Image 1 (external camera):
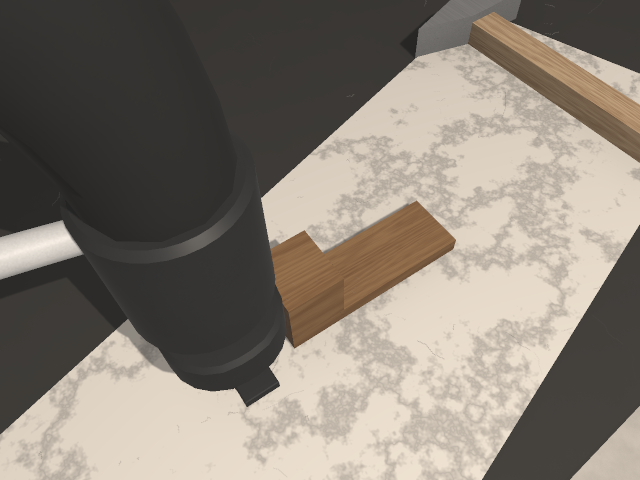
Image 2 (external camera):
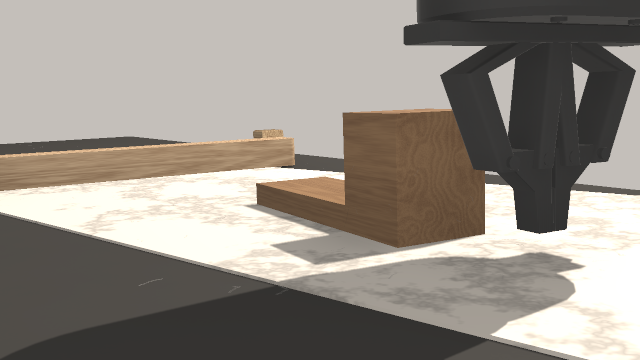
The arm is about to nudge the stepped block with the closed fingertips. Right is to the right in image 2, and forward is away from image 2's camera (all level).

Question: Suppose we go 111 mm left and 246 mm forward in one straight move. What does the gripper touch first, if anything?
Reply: The stepped block
